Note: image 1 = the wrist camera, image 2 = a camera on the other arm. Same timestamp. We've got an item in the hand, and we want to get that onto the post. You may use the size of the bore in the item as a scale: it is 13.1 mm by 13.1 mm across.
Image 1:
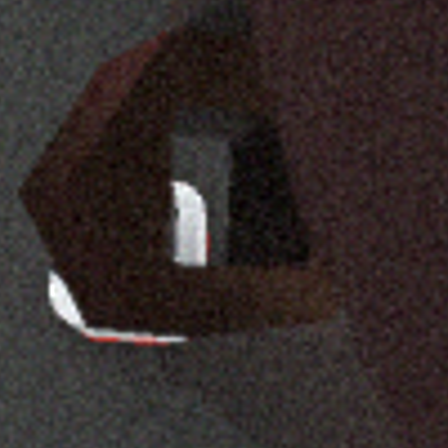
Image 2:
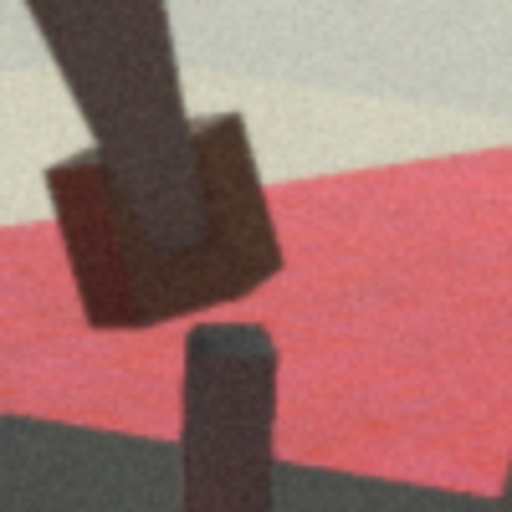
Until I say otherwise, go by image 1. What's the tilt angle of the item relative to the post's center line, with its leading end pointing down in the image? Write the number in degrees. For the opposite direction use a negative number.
-5

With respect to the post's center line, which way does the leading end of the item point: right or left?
left

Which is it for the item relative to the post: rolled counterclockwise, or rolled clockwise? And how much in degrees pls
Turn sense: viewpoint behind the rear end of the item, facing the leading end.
1° counterclockwise

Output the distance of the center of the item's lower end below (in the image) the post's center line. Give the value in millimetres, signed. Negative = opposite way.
0.4

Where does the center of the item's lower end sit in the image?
[165, 203]

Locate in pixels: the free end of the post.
[102, 205]

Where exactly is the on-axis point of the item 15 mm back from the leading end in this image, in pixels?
[212, 195]

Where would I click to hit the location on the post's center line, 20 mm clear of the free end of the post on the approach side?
[86, 174]

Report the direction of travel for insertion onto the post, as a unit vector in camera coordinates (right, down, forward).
[-0.01, 0.02, 1.00]

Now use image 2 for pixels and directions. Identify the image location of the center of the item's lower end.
[188, 298]

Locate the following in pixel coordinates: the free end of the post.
[231, 330]

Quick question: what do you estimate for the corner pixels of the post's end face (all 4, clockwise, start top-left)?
[193, 321], [263, 321], [271, 339], [198, 339]

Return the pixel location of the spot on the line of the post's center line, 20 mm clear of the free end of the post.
[238, 194]

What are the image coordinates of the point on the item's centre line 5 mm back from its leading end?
[178, 265]

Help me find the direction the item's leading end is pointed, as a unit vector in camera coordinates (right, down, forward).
[0.27, 0.96, 0.08]

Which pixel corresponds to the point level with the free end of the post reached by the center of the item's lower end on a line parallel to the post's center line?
[186, 329]

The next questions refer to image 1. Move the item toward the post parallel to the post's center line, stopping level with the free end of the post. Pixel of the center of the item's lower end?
[166, 209]
